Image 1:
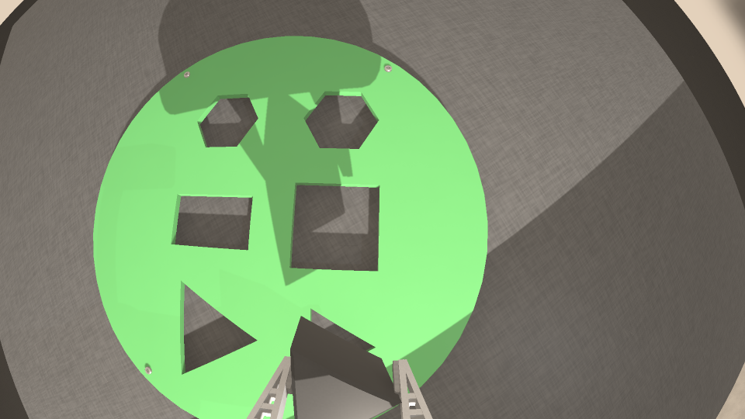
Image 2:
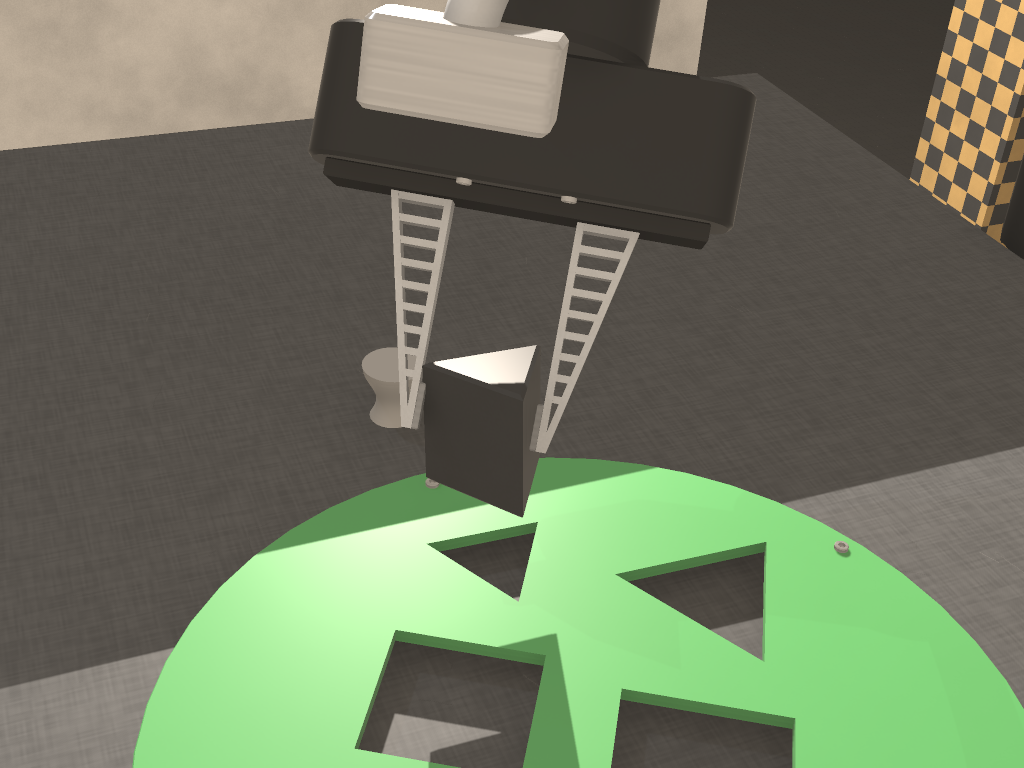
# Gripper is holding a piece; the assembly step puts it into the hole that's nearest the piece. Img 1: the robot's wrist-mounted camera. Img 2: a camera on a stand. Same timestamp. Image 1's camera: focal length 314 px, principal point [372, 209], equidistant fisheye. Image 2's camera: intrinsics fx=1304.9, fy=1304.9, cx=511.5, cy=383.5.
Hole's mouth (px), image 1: [331, 346]
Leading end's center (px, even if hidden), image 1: [328, 358]
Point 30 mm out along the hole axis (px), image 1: [327, 359]
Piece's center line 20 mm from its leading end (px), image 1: [329, 377]
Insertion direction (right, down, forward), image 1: [-0.06, 0.22, 0.97]
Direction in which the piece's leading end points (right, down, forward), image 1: [-0.14, 0.08, 0.99]
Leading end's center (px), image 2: [496, 485]
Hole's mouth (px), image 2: [494, 554]
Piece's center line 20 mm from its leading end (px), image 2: [495, 433]
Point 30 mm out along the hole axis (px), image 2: [498, 488]
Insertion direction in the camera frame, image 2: [-0.06, 0.82, 0.57]
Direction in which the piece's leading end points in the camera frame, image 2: [0.00, 0.90, 0.44]
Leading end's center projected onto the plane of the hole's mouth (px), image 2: [491, 556]
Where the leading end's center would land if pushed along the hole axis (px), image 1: [333, 344]
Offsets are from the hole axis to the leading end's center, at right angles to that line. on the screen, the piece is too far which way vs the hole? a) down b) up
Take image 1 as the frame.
b
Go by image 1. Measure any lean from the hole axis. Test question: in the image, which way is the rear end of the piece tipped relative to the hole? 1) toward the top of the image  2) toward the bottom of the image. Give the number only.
2
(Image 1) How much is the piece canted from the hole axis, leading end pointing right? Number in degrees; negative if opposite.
-5
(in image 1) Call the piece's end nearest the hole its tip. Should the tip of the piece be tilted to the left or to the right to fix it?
The tip should be tilted to the right.
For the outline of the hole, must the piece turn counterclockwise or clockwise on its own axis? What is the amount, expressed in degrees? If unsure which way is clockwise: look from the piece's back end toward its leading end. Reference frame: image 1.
1 deg clockwise
